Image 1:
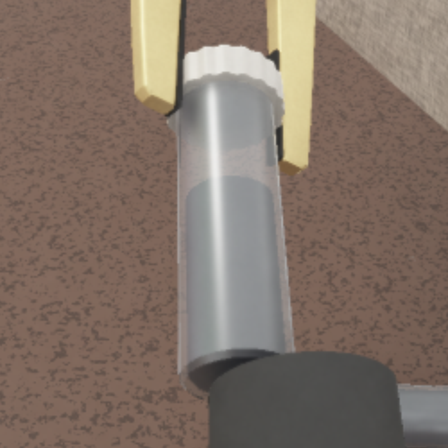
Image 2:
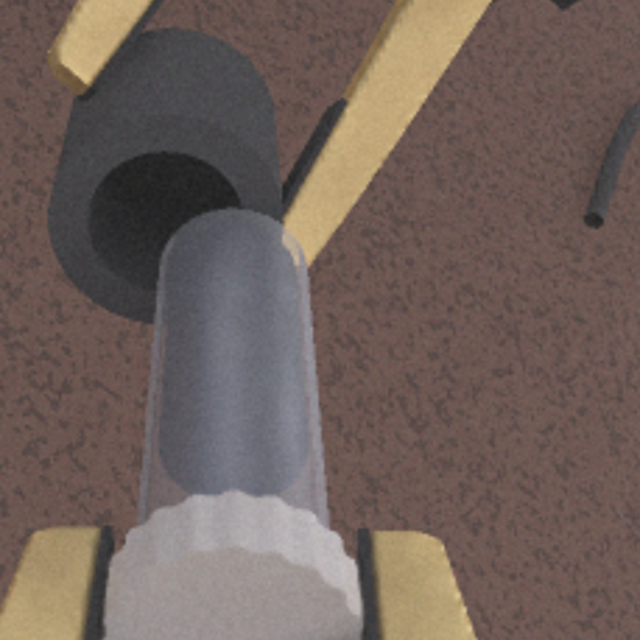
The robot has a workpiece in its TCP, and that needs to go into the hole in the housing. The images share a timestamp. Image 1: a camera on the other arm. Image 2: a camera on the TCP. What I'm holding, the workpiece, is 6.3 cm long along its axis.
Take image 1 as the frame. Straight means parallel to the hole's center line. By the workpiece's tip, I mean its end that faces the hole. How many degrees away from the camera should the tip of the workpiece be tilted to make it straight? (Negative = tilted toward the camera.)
2°
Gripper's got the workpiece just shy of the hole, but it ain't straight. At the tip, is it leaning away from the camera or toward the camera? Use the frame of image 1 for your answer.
Toward
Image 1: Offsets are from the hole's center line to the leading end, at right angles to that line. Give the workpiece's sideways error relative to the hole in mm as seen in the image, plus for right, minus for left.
-10.0 mm
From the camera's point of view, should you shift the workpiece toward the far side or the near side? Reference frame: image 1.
The far side
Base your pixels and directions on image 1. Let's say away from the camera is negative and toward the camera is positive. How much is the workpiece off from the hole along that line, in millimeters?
+1.3 mm
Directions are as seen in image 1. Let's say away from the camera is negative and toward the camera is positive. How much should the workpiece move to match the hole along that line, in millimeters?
-1.3 mm
